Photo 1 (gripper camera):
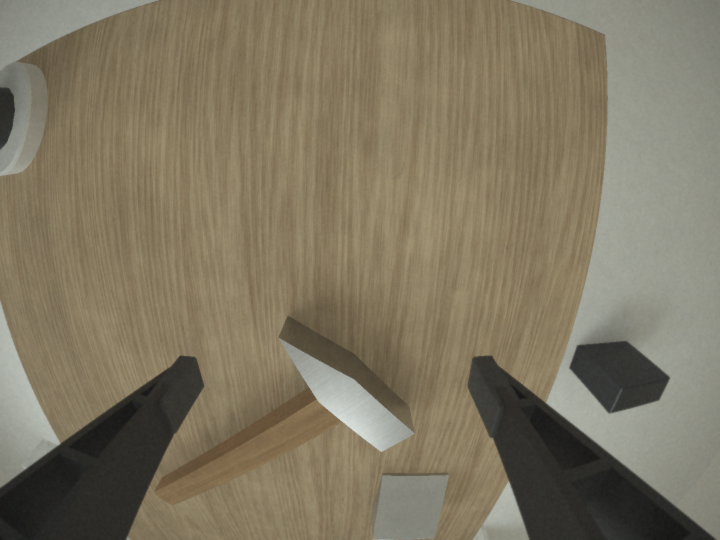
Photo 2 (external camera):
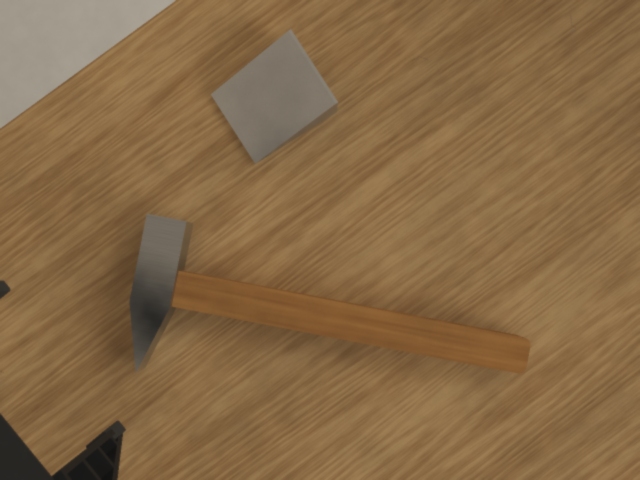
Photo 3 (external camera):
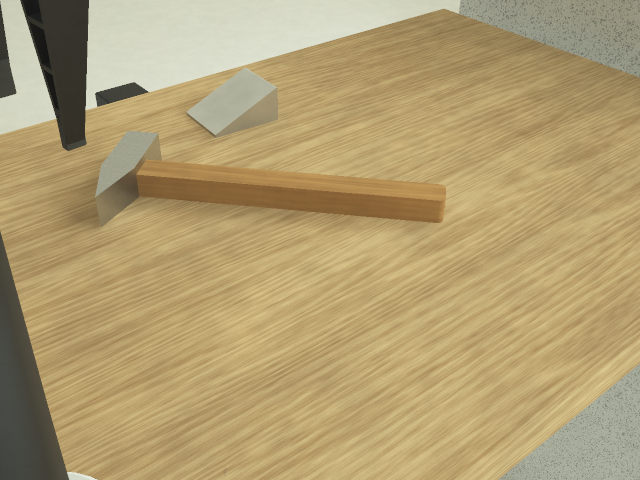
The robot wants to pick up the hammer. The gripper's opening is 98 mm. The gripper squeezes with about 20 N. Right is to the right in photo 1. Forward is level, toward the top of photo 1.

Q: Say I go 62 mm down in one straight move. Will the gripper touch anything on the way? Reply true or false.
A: false
